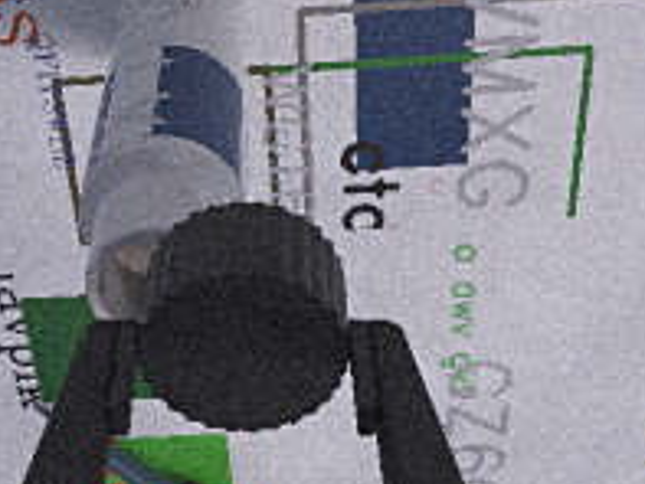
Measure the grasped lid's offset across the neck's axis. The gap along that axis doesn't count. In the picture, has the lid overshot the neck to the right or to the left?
It has overshot to the right.

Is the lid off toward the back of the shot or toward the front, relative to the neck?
Toward the front
